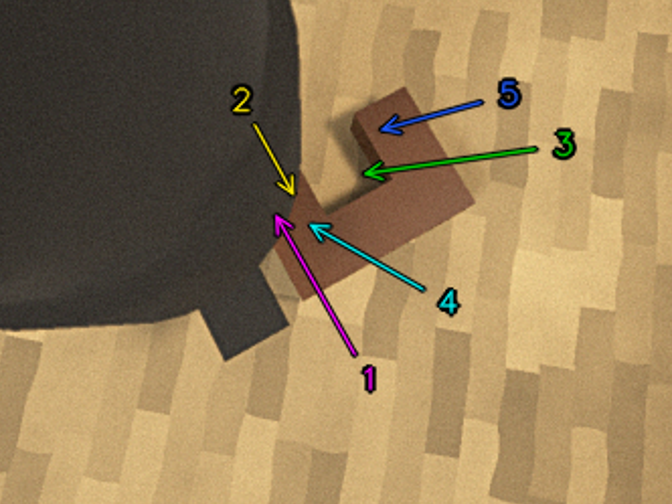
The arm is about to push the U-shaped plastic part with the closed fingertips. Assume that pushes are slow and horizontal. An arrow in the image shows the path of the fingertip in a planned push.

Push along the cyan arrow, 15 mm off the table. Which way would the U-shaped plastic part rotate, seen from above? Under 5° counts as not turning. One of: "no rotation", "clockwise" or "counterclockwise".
clockwise
